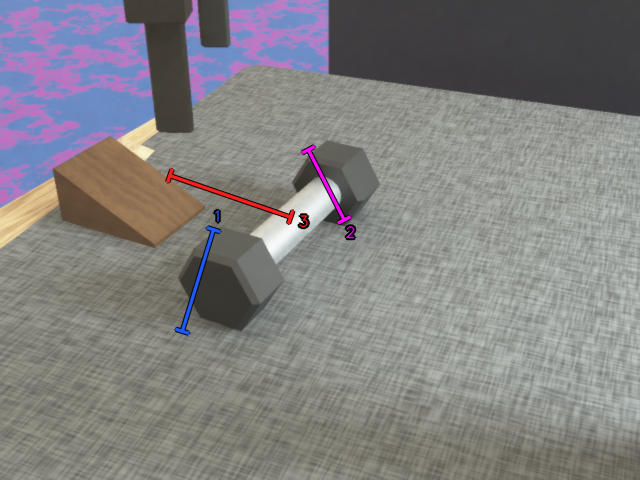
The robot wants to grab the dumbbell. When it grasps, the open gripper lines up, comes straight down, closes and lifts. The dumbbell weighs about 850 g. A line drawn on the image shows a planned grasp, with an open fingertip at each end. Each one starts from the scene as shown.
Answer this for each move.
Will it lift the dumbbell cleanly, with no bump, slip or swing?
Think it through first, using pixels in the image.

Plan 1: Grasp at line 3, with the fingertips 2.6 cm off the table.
Open fingertips: [169, 175] and [290, 217]
Way in: a finger hits the dumbbell at [290, 207].
Answer: No.

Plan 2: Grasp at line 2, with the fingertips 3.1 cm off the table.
Open fingertips: [308, 149] and [344, 219]
Way in: clear.
The fingers overlap it by 1.7 cm from their tips.
They meet a corner or a slope.
That's too steep for friction to hold.
Answer: No.
